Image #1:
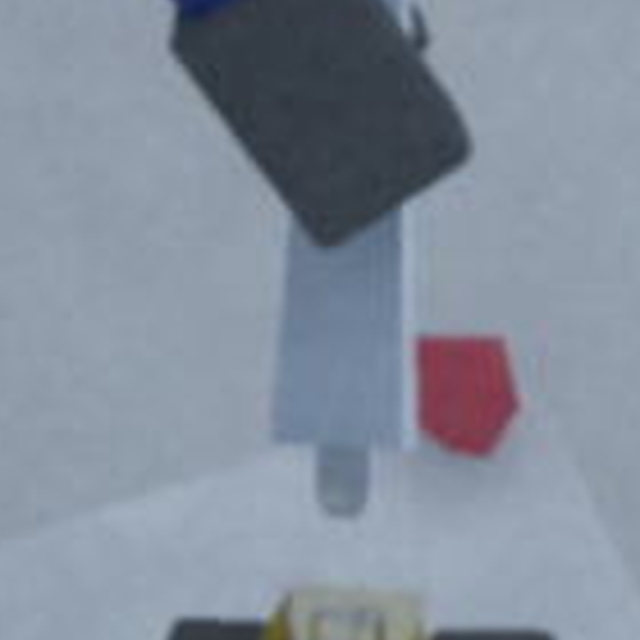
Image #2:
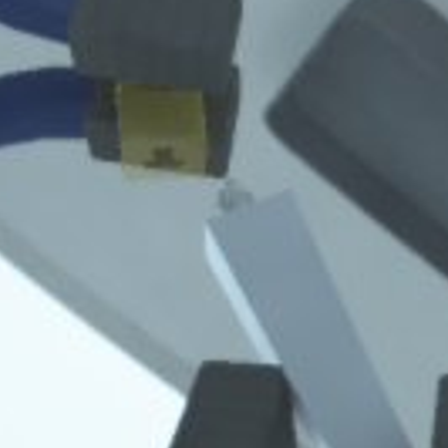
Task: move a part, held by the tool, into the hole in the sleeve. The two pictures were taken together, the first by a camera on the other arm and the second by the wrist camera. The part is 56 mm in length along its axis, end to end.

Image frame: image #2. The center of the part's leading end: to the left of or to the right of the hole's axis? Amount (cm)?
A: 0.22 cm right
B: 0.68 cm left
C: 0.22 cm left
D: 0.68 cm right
D
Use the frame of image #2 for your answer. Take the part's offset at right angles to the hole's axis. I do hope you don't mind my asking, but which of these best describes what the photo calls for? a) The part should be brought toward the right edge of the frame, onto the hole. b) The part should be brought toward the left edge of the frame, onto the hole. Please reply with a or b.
b
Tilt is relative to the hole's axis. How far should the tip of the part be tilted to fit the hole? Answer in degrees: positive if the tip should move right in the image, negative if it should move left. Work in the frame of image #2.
+16°
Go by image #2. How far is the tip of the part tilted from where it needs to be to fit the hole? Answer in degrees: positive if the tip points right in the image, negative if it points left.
-16°
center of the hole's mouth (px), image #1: [347, 613]
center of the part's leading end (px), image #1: [344, 517]
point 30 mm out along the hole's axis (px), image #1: [343, 167]
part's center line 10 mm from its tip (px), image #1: [348, 376]
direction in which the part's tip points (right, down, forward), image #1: [-0.02, 0.98, -0.22]
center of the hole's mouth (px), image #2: [163, 158]
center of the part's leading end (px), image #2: [228, 184]
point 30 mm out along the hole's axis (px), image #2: [197, 419]
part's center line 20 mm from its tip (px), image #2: [308, 343]
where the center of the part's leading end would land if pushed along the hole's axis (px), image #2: [223, 148]
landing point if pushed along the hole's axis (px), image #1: [345, 576]
